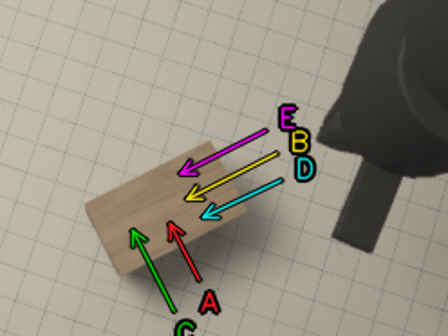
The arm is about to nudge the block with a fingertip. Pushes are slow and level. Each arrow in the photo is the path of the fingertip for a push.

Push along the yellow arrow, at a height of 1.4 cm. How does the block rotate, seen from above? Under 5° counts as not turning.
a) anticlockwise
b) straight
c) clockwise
b
